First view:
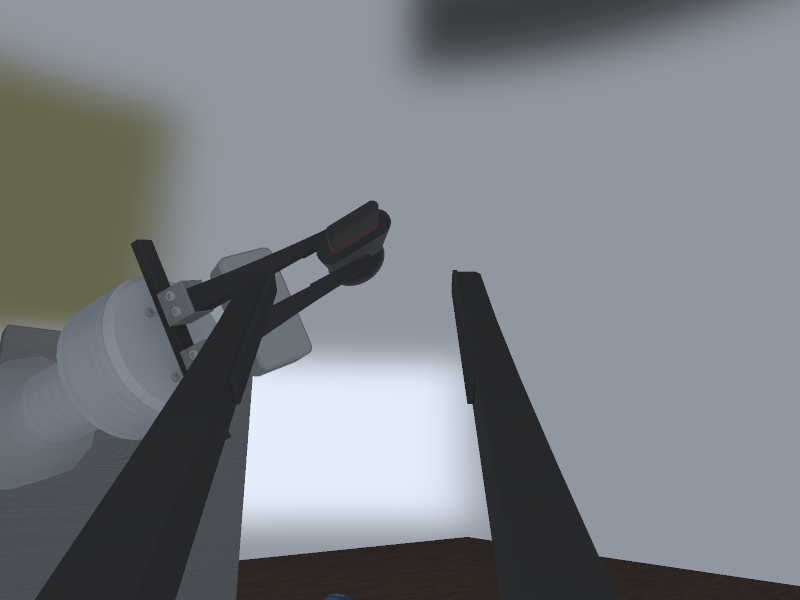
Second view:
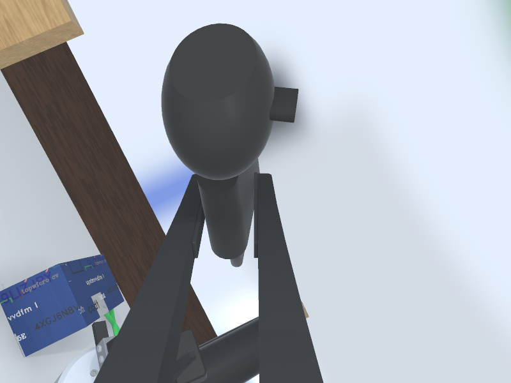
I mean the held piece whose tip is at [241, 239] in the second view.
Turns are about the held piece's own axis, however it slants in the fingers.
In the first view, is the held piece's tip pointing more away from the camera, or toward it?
Toward
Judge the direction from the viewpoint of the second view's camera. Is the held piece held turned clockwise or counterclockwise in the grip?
Clockwise
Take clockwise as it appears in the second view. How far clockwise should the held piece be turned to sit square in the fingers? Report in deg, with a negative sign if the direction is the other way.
-9.4
